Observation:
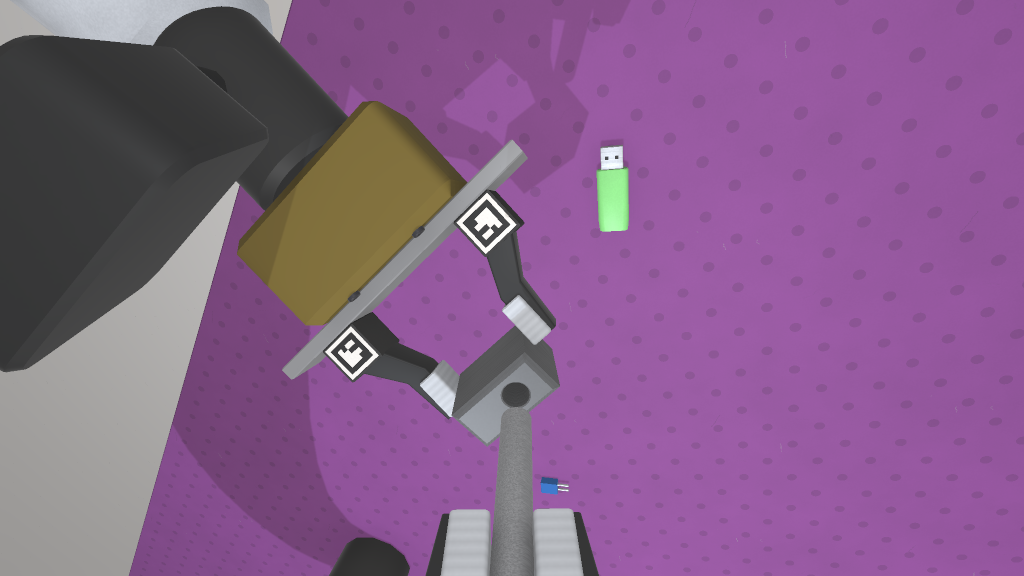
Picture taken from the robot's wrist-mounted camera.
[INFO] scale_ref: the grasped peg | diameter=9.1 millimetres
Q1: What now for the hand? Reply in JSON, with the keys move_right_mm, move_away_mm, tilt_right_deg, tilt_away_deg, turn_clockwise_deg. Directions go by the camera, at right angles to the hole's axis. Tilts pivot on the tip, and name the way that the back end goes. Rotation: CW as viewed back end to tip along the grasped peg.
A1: {"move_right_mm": 0.1, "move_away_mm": 2.7, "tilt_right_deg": 2, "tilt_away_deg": -6, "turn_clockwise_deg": 0}
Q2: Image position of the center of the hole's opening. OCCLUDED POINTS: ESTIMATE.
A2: (515, 395)
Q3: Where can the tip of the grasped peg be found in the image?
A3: (516, 419)
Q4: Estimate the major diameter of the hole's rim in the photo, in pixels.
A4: 28 px
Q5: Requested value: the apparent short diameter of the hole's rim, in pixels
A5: 25 px
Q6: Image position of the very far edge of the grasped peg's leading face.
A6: (516, 431)
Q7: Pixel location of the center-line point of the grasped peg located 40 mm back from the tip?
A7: (512, 539)
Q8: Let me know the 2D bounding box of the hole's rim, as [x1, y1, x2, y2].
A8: [502, 383, 529, 407]
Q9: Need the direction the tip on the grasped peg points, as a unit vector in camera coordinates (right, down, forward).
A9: [0.03, -0.40, 0.92]
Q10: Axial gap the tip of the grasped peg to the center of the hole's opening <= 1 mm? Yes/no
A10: No
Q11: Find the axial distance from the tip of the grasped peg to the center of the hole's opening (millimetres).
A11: 18 mm
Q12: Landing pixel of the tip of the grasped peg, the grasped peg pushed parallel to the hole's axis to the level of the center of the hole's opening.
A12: (515, 388)
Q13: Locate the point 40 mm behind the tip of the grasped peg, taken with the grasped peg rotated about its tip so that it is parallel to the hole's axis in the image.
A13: (519, 524)
